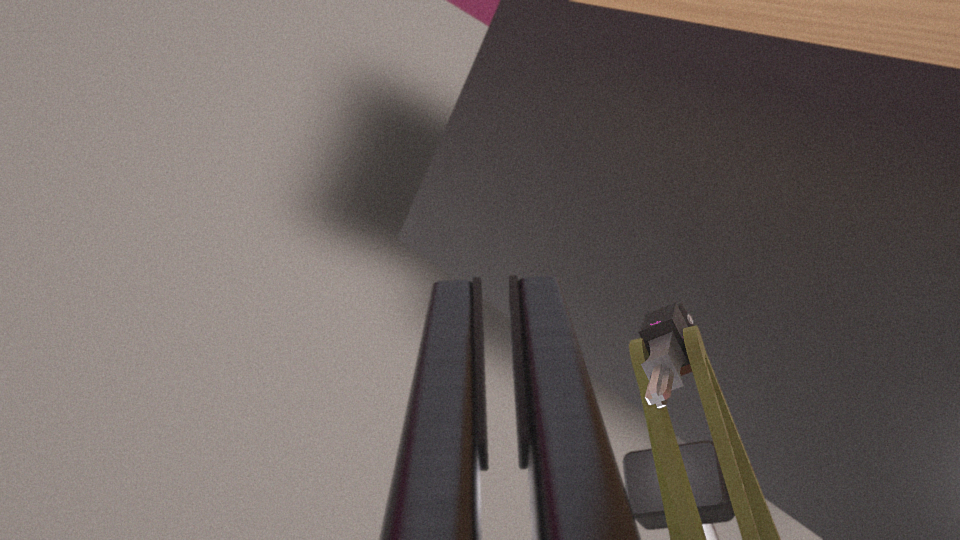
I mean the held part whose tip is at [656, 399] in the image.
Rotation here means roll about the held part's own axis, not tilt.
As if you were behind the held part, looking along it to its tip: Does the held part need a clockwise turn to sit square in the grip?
no

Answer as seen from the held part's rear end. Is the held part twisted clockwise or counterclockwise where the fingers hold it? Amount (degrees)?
clockwise, 9°
